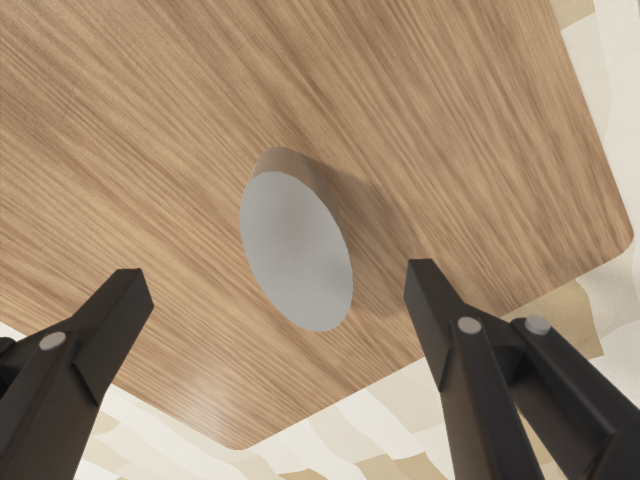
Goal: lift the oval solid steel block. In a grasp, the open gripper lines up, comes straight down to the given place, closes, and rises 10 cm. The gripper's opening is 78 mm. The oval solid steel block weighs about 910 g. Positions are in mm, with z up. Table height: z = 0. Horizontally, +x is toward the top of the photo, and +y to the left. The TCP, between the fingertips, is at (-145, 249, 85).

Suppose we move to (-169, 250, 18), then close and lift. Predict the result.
It's held firmly, and lifts cleanly.
